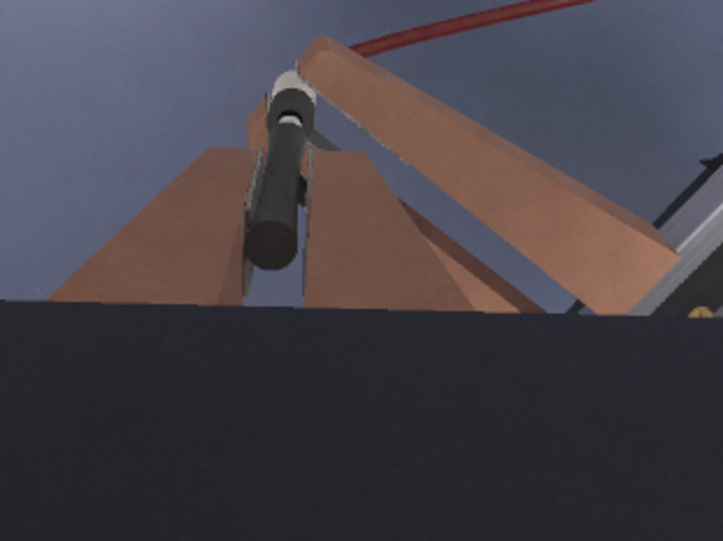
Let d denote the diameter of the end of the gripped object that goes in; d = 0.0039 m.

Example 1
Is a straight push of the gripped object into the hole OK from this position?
Yes. It's lined up and straight, so guide it straight in.
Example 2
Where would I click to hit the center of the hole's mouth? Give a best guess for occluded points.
(290, 122)
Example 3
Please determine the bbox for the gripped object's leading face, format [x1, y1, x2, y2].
[276, 115, 301, 139]
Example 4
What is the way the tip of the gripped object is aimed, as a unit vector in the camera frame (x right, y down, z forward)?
[0.00, -0.22, 0.98]
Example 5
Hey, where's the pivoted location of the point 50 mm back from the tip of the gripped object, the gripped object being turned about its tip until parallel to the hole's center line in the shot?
(271, 243)
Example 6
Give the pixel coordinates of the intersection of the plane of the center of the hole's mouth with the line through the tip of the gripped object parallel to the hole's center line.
(290, 122)
